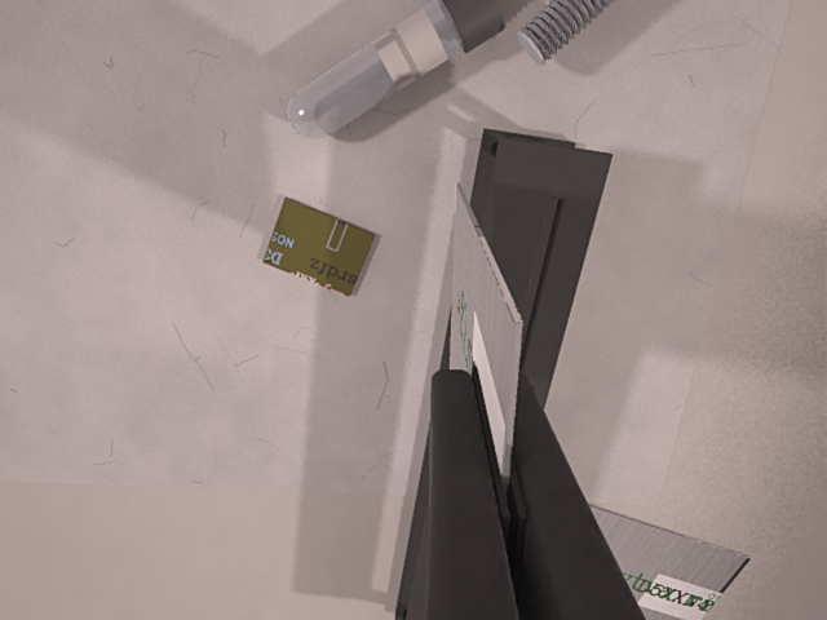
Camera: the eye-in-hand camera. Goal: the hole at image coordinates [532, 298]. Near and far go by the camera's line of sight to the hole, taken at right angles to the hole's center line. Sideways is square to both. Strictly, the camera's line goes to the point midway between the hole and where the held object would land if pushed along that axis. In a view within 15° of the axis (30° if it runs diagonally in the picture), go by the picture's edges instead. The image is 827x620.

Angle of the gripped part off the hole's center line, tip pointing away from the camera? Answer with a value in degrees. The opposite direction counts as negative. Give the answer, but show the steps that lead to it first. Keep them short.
If it were straight, the gripped part would be seen about 20° from end-on
It's seen about 20° from end-on
Its back end leans 20 - 20 = 0°
So: 0
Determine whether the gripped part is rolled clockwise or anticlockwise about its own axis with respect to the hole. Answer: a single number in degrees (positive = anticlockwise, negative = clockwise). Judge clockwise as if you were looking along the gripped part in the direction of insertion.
8
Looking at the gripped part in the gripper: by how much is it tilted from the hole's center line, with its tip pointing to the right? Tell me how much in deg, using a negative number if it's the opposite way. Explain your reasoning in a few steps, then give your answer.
Tip at (453, 287)
30 mm back along its center line: (462, 335)
If it were straight, that would be at (463, 335)
The difference has a component of 1.2 px to the left
At about 4.77 px/mm, that's 1.2 / 4.77 = 0.3 mm
Its back end leans asin(0.3 / 30) = 1° that way, so its tip points to the right
So: 1
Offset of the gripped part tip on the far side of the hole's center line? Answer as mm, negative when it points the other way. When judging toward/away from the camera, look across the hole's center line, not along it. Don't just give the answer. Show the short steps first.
Tip at (453, 287), hole at (532, 298)
Gap along the axis ≈ 9.3 mm
Pushed straight in, it lands at (451, 276)
Its miss has a component of 51.3 px nearer to the camera
Scale that way ≈ 3.36 px/mm
Offset = 51.3 / 3.36 = 15.3 mm
So: -15.3
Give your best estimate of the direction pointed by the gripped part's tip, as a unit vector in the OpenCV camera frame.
[0.01, -0.37, 0.93]
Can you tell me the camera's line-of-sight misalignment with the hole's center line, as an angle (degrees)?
24 degrees
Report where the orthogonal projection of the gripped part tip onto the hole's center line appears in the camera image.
(540, 311)
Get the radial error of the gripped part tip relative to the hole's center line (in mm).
23.9 mm
